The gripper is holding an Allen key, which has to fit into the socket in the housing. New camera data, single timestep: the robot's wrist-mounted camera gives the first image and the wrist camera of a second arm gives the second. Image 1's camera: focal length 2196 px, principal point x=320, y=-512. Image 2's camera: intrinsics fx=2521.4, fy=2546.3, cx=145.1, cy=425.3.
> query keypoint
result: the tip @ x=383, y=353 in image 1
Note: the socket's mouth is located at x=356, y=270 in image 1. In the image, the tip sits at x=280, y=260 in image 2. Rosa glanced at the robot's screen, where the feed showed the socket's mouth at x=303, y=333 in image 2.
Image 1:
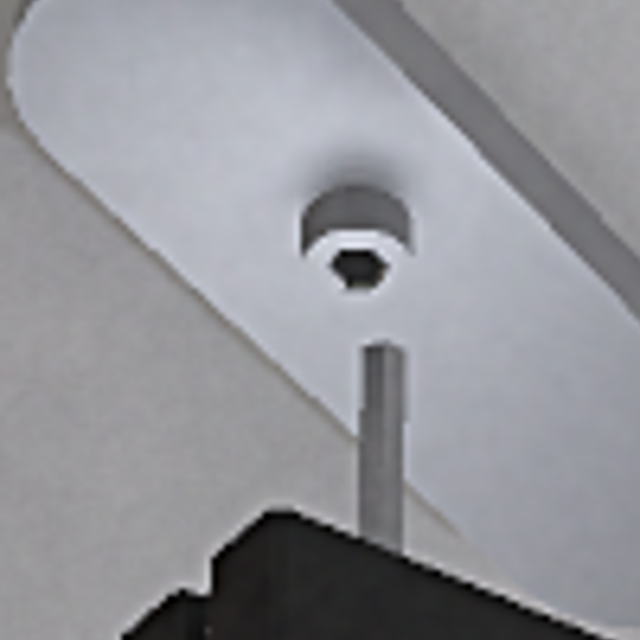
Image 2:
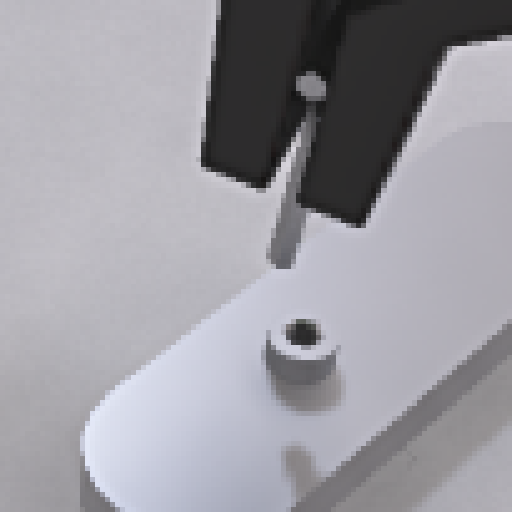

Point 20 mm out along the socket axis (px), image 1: x=359, y=539
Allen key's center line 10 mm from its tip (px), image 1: x=380, y=502
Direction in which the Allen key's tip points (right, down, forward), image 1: [0.04, -0.55, 0.83]
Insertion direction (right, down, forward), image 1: [0.01, -0.48, 0.88]
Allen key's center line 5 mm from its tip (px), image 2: x=290, y=224
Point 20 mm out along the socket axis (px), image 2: x=327, y=188
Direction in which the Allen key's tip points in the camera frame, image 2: [-0.16, 0.66, 0.74]
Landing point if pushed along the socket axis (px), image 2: x=270, y=325
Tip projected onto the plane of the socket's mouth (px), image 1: x=380, y=236

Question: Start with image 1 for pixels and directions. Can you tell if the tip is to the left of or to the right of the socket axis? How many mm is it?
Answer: 2 mm right

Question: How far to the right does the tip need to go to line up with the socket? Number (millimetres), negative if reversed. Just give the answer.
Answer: -2

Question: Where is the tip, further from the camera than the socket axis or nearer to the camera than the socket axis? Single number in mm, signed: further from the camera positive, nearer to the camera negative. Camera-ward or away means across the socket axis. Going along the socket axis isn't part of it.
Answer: -3

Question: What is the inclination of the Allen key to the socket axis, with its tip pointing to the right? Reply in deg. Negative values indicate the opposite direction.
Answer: +2

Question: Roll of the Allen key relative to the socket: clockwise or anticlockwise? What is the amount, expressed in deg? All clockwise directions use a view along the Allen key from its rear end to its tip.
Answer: Unclear from this view: probably between 12° anticlockwise and 53° anticlockwise. A closer look or another angle would help.

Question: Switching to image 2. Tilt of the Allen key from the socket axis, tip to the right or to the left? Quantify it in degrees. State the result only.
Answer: 5° left

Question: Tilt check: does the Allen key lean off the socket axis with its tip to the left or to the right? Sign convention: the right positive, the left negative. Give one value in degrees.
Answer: -5
